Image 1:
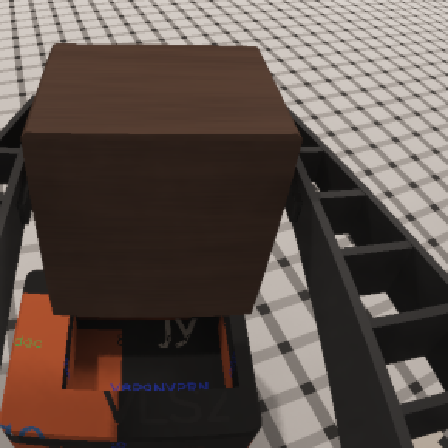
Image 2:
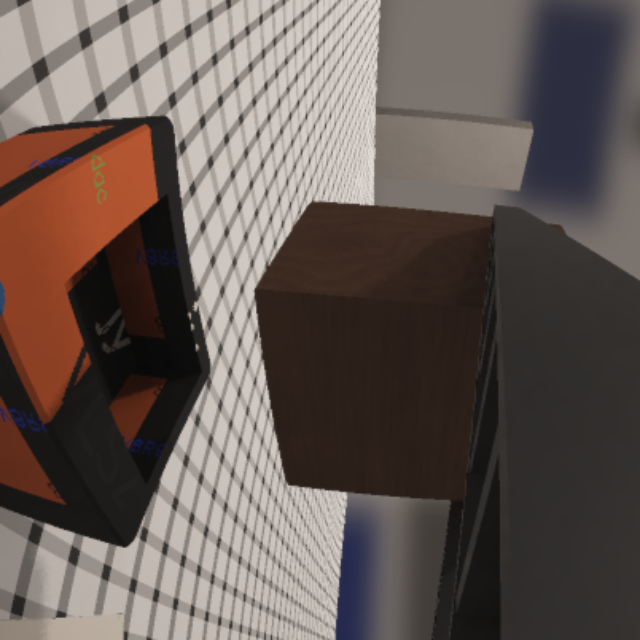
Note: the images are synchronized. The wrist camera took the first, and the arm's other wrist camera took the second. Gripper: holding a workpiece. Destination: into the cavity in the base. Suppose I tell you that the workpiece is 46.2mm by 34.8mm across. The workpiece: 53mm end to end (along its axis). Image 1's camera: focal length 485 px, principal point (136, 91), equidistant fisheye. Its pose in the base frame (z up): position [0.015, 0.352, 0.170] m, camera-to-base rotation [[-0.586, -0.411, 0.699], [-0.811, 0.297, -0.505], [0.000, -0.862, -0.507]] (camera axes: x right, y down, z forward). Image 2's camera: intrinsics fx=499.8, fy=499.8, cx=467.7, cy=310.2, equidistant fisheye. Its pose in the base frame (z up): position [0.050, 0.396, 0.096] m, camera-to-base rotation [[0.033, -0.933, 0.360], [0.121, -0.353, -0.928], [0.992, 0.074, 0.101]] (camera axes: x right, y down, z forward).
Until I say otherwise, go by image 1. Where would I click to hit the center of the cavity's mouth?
(149, 335)
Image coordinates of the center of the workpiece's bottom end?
(151, 262)
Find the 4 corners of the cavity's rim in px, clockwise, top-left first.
(72, 284), (224, 283), (239, 386), (61, 389)
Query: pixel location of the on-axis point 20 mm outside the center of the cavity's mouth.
(151, 297)
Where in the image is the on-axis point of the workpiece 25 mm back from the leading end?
(154, 191)
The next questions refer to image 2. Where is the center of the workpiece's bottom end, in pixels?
(292, 343)
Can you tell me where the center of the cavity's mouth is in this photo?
(148, 339)
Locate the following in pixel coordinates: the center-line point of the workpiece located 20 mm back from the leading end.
(391, 352)
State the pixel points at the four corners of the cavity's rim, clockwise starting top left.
(64, 283), (167, 193), (202, 371), (146, 485)
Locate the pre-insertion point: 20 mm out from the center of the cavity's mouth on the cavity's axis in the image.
(233, 348)
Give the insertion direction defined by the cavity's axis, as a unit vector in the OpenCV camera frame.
[-0.99, -0.07, -0.10]
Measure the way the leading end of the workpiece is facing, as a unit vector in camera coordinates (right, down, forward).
[-0.99, -0.09, -0.10]
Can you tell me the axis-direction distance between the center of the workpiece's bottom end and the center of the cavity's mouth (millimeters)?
31.6
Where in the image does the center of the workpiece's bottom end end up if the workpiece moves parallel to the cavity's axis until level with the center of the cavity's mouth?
(154, 330)
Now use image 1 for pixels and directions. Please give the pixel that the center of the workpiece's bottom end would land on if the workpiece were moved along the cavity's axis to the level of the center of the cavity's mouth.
(148, 326)
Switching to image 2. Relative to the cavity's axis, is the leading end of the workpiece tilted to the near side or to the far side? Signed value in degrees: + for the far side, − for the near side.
0
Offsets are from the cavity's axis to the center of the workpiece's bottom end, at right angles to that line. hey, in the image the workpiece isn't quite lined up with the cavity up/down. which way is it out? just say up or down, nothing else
up
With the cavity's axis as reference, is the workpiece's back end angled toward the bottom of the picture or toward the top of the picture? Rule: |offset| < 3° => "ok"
ok
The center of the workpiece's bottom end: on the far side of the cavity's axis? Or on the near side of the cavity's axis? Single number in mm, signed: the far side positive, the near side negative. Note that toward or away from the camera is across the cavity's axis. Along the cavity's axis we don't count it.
+2.2
